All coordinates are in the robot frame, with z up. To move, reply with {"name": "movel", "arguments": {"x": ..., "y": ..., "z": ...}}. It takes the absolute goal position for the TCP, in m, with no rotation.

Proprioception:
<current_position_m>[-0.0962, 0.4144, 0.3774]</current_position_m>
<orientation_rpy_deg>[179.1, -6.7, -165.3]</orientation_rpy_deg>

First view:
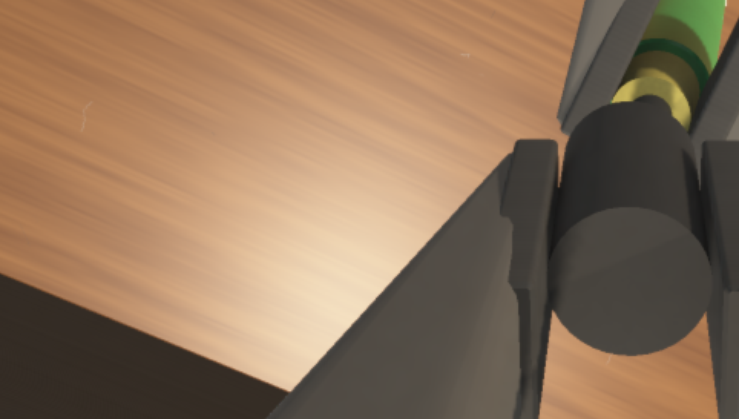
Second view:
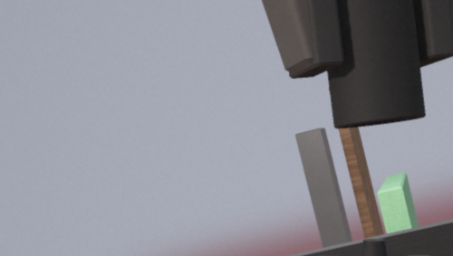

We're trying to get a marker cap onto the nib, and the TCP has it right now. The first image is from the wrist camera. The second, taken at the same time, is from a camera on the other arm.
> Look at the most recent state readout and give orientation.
[179.1, -6.7, -165.3]

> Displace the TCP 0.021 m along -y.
{"name": "movel", "arguments": {"x": -0.0962, "y": 0.3934, "z": 0.3774}}
